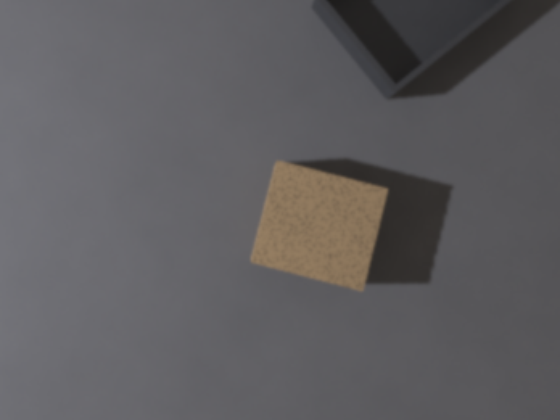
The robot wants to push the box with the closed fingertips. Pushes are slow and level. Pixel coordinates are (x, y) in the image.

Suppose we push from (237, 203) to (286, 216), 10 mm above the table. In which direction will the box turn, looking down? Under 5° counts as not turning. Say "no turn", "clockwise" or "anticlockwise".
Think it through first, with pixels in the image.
In the image, it goes mostly right.
The center of mass is at (317, 224).
The push's line passes through the center of mass.
Pushing right, through the center of mass, slides it with almost no turn.
Answer: no turn
